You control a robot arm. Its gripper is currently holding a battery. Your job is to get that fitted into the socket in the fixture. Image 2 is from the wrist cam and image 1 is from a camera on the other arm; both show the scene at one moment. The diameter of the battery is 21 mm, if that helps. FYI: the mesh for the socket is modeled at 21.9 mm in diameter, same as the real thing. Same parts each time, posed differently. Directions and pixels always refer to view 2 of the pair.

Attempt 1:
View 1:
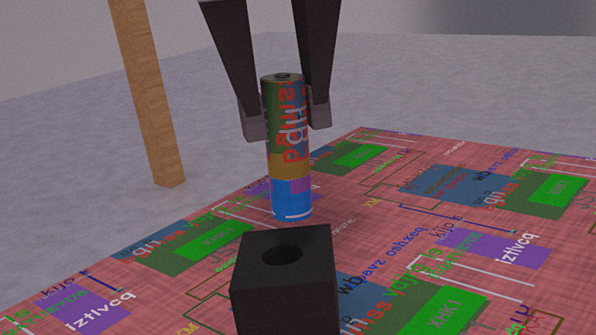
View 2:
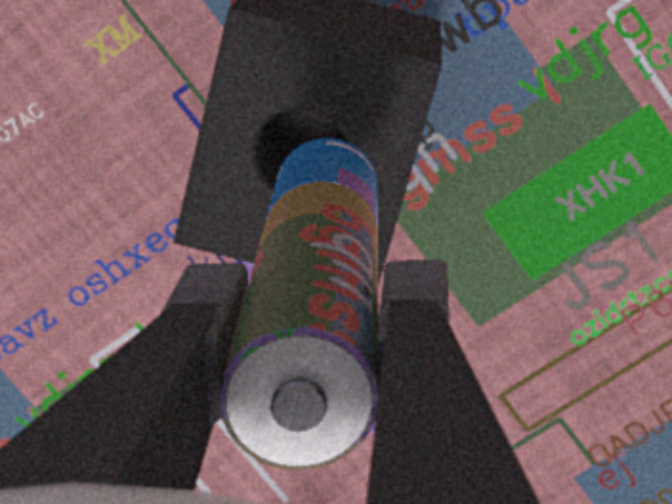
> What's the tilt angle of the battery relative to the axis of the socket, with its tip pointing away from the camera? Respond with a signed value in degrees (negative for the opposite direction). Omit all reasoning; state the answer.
2
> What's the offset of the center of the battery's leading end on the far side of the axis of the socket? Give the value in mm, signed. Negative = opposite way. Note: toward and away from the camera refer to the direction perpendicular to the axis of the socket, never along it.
-4.2
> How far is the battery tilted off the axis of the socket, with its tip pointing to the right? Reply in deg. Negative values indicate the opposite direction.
-3

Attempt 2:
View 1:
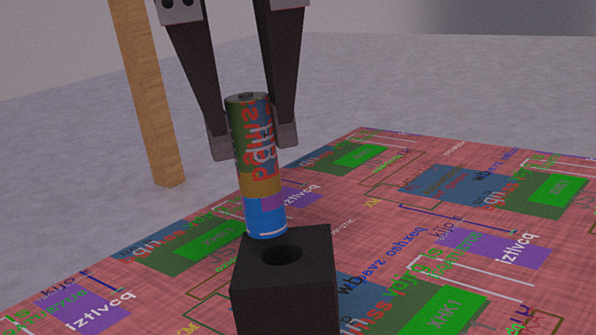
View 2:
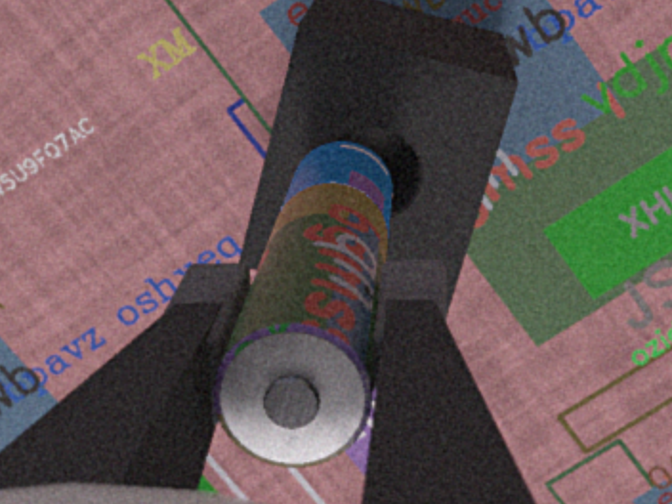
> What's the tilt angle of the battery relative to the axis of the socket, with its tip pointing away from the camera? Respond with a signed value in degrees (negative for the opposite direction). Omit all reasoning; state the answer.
1
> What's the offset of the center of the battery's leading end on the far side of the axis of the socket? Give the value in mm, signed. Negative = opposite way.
-1.6
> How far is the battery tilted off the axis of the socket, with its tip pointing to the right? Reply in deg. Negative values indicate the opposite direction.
0

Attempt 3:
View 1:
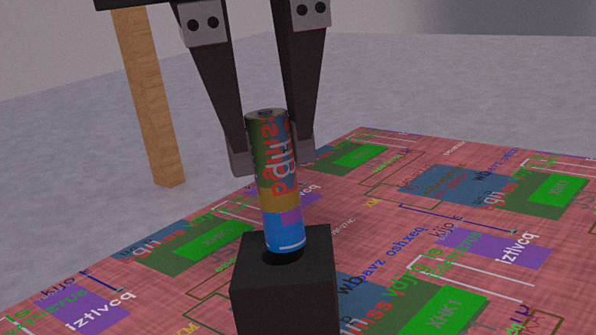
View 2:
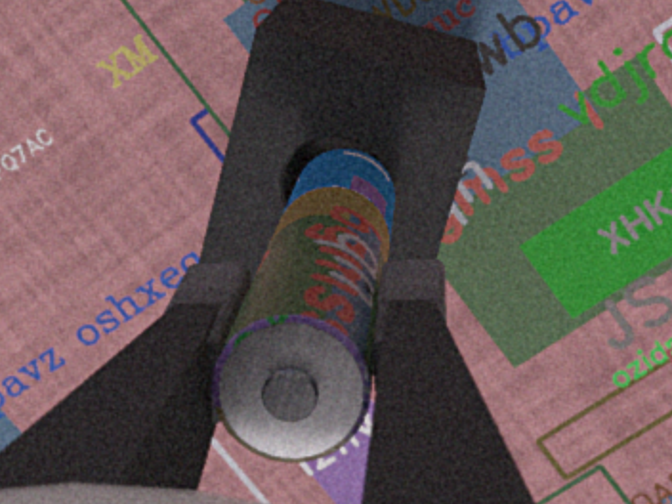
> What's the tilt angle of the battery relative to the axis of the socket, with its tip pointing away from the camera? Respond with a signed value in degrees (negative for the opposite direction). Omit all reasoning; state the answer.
3
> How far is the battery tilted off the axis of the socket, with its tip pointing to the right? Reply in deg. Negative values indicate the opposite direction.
1
